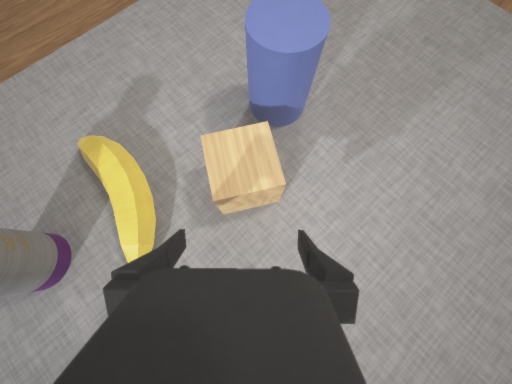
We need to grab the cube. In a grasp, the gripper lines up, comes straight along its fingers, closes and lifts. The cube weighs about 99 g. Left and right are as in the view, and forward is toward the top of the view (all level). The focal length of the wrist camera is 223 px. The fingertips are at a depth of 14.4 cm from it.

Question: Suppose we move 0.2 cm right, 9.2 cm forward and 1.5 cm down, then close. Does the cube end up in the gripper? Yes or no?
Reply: No
